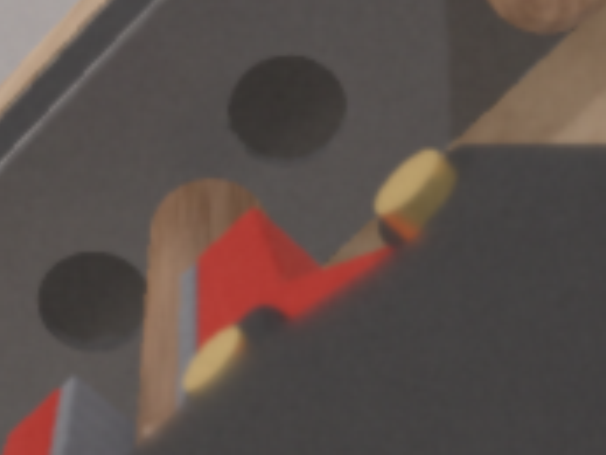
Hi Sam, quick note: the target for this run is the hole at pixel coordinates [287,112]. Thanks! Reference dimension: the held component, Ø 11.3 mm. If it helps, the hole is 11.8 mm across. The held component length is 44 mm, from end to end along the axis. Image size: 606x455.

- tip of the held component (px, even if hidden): [211, 228]
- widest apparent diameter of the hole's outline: 120 px
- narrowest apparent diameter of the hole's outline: 111 px
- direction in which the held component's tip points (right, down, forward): [-0.01, -0.39, 0.92]
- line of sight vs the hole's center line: 20.8°
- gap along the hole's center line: 10 mm
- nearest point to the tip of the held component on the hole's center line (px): [294, 151]
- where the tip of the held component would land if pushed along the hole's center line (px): [209, 185]

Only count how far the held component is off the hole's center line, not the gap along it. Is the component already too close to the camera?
No

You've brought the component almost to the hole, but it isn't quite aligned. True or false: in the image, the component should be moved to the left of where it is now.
False

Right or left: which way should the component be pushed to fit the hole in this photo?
It should be pushed to the right.
